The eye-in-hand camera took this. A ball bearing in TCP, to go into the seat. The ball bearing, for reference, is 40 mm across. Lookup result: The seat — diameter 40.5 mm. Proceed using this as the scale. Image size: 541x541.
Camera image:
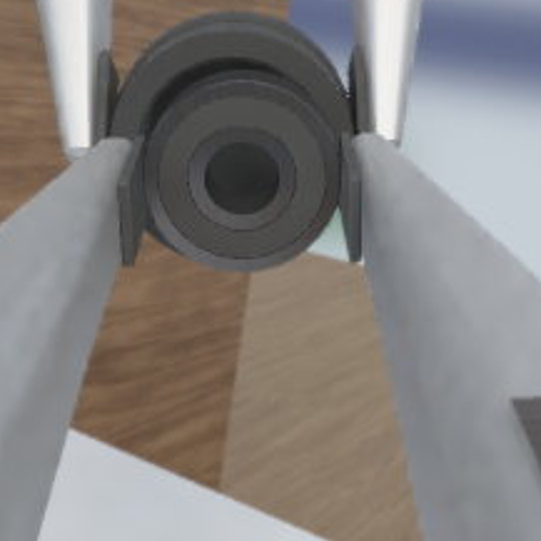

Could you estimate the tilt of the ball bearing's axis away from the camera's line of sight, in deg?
16
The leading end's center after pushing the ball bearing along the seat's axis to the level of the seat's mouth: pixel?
(243, 150)
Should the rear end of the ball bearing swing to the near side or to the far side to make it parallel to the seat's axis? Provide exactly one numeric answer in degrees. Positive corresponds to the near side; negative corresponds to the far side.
0
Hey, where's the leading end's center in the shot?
(243, 161)
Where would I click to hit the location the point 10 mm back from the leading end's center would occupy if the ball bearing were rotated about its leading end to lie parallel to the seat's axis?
(243, 175)
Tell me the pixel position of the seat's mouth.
(232, 151)
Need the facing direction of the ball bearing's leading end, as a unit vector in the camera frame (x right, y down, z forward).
[0.00, -0.18, 0.98]
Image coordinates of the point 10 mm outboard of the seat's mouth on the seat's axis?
(231, 163)
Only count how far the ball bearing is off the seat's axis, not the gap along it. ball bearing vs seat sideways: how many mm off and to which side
2.6 mm, right
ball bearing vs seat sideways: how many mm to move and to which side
2.6 mm, left
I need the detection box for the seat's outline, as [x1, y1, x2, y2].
[141, 62, 322, 236]
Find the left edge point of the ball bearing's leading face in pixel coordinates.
(149, 157)
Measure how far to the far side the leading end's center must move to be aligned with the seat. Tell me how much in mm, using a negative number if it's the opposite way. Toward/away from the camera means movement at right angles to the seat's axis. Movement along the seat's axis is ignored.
0.4
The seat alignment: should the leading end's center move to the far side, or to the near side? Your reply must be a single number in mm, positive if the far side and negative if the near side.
0.4
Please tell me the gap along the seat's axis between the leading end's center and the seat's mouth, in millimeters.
9.6
